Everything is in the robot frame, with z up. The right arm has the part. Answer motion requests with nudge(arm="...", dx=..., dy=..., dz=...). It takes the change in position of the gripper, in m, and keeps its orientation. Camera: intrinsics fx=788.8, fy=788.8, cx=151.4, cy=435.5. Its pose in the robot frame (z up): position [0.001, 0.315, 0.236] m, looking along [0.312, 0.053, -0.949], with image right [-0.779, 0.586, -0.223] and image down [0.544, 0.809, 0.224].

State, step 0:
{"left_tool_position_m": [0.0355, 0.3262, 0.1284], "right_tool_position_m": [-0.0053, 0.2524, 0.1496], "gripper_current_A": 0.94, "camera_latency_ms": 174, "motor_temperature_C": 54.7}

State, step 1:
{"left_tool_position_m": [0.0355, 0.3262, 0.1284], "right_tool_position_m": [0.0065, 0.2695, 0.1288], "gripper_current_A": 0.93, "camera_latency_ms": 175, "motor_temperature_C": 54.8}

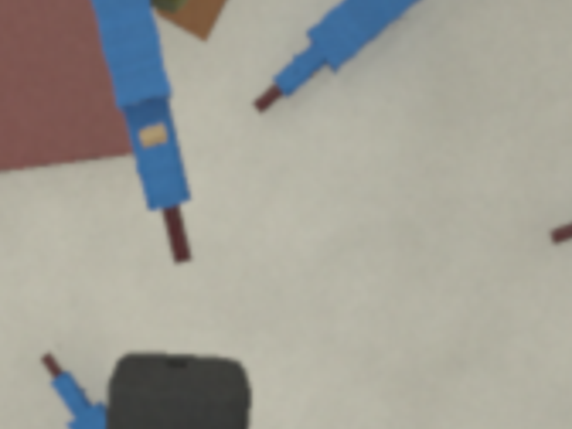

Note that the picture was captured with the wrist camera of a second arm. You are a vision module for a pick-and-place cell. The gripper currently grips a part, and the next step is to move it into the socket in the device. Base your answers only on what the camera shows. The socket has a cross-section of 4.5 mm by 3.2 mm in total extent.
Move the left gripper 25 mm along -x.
nudge(arm="left", dx=-0.0250, dy=0.0000, dz=0.0000)
